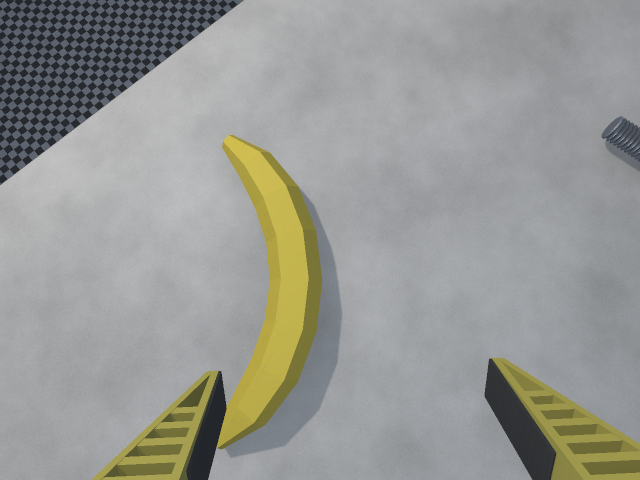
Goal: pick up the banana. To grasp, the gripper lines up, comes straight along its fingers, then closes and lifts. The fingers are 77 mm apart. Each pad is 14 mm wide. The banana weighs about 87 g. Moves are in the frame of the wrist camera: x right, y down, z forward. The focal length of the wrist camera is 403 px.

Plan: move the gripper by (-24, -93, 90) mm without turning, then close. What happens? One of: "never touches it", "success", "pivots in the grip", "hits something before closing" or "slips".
never touches it

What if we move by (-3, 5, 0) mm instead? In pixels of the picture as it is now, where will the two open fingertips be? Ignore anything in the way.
(215, 407) and (477, 395)

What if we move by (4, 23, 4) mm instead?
(241, 458) and (494, 446)

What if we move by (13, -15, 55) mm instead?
(284, 307) and (463, 299)

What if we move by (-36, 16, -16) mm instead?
(67, 476) and (372, 461)
